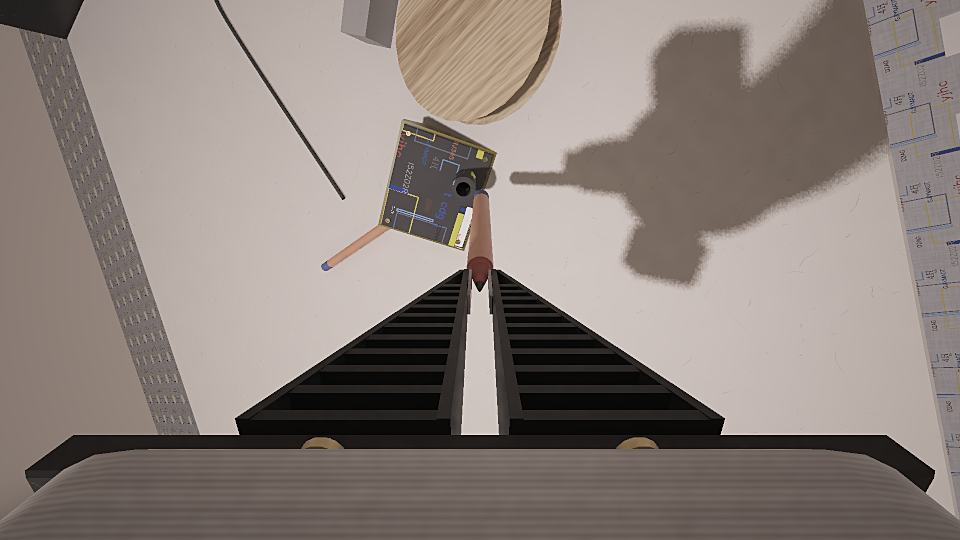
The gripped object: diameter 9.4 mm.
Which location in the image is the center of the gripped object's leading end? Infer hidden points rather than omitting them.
(481, 196)
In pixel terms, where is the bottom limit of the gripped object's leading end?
(481, 202)
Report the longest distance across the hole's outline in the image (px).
15
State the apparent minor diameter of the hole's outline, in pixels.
14
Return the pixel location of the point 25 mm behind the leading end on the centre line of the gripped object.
(481, 206)
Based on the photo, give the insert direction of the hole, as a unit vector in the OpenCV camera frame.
[0.00, -0.40, 0.92]
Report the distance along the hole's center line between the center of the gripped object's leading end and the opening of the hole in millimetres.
Can't tell exactly from nearly end-on: roughly 10 to 37 mm. A look from the side would help.
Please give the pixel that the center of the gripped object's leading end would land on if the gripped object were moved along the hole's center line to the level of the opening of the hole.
(481, 187)
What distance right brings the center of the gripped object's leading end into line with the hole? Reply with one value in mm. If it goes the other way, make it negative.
-12.6
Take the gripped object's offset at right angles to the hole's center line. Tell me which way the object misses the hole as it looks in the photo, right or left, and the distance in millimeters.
Right, 12.6 millimeters
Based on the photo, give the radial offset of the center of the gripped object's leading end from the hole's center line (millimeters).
12.6
